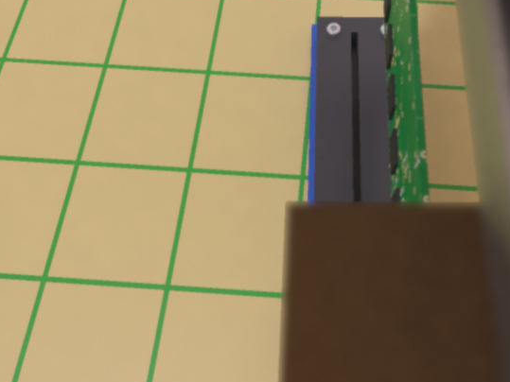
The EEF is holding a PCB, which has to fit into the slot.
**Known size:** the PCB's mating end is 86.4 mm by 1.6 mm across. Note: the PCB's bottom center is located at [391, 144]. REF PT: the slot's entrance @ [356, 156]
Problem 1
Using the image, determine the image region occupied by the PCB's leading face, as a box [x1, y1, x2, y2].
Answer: [383, 12, 402, 311]
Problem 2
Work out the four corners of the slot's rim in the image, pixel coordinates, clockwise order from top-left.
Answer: [350, 35], [357, 35], [363, 309], [354, 309]
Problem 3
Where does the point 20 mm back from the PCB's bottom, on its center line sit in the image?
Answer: [401, 114]
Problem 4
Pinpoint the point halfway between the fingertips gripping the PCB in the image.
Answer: [406, 110]
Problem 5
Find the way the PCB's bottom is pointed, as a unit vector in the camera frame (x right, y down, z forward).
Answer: [-0.01, 0.38, 0.92]
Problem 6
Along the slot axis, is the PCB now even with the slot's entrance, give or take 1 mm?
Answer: No
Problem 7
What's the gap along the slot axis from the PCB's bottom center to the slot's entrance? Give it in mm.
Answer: 16.1 mm
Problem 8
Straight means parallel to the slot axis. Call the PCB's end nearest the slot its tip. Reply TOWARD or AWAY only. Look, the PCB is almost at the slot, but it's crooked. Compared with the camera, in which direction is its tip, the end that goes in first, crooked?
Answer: AWAY
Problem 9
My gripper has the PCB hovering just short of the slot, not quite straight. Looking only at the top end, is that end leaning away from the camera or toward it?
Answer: Toward the camera.
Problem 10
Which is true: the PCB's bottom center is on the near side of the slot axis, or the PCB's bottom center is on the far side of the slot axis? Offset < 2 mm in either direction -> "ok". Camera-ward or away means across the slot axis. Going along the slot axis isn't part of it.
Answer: ok
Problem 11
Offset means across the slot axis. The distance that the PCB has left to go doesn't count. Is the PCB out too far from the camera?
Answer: No
